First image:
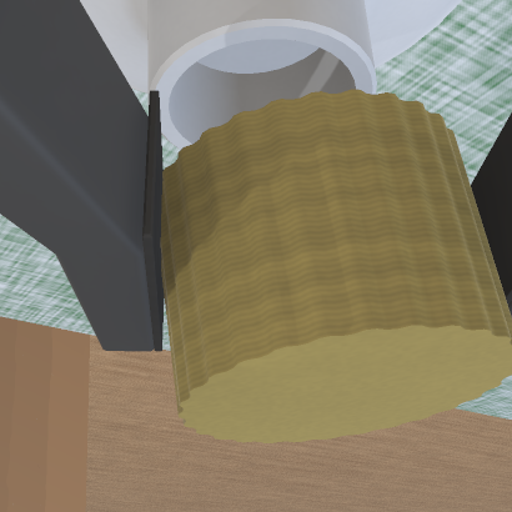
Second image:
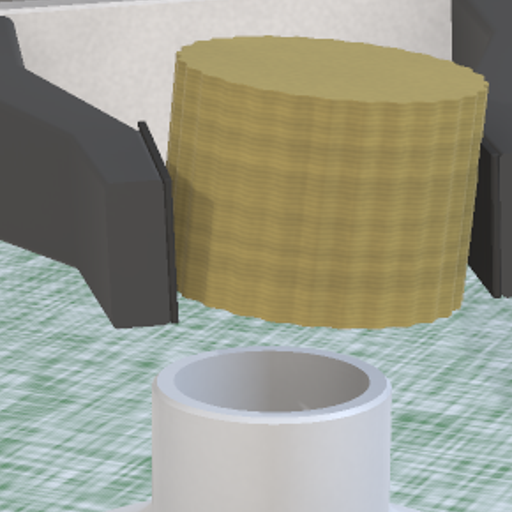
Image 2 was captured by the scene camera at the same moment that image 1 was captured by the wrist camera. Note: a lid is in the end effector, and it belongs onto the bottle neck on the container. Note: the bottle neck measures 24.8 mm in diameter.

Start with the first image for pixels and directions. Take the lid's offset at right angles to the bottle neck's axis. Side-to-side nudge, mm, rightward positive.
-4 mm
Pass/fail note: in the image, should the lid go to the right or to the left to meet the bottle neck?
To the left
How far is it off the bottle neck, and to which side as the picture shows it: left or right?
4 mm to the right
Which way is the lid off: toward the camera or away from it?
Away from the camera, 1 mm.
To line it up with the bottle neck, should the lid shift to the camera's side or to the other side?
the camera's side
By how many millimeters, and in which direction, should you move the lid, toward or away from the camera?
1 mm toward the camera
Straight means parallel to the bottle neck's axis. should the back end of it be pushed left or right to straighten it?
left
